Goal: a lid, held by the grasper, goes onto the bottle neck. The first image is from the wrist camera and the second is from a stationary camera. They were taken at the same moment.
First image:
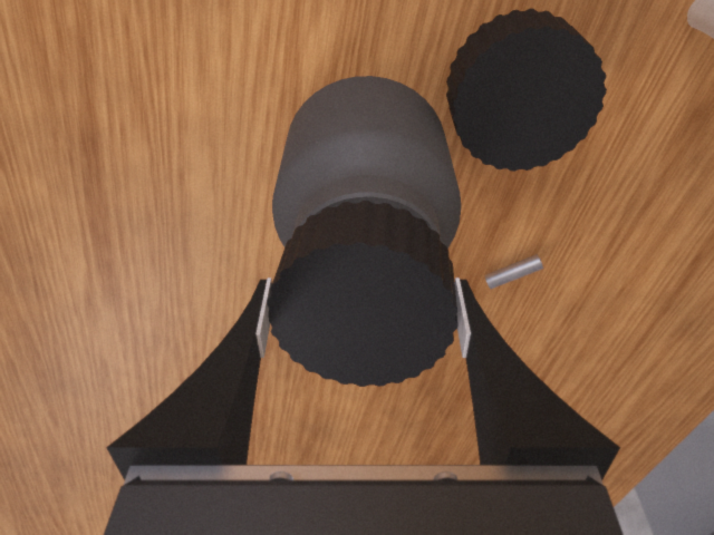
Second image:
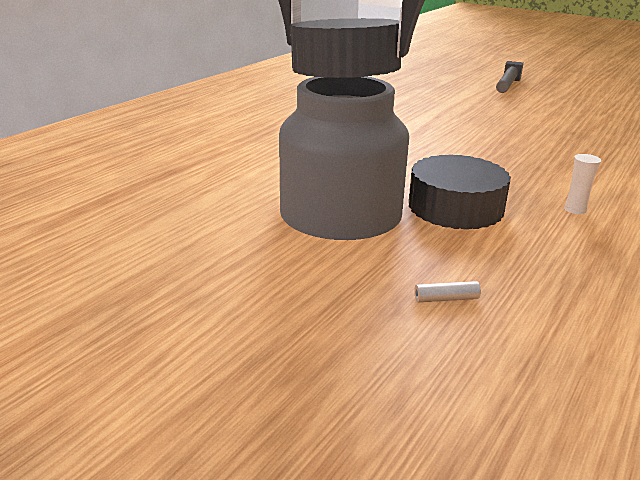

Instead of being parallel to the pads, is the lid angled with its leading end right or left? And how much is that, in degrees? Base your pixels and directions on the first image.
right, 4°

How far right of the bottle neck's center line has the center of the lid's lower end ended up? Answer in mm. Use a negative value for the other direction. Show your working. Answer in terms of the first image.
Leading end at (366, 275), bottle neck at (366, 258)
Gap along the axis ≈ 9.7 mm
Pushed straight on, it lands at (366, 258)
Its miss has a component of 0.4 px left
Scale that way ≈ 2.79 px/mm
Offset = 0.4 / 2.79 = 0.1 mm
Answer: -0.1

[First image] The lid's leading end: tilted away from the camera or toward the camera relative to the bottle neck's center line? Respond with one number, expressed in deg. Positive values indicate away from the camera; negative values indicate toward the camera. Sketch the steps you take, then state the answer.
If it were straight, the lid would be seen about 41° from end-on
It's seen about 37° from end-on
Its rear end leans 41 - 37 = 4° toward the camera, so its leading end points away from the camera
Answer: 4

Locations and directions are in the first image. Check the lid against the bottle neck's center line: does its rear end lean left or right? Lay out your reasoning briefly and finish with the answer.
Leading end at (366, 275)
20 mm back along its center line: (362, 314)
If it were straight, that would be at (366, 317)
The difference has a component of 4.9 px left
At about 3.18 px/mm, that's 4.9 / 3.18 = 1.5 mm
Its rear end leans asin(1.5 / 20) = 4° that way, so its leading end points right
Answer: left
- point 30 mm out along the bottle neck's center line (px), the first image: (367, 318)
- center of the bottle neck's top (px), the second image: (345, 86)
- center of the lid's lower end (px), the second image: (346, 68)
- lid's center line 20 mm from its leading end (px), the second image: (345, 30)
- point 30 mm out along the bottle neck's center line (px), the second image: (348, 30)
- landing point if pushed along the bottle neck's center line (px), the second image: (345, 86)
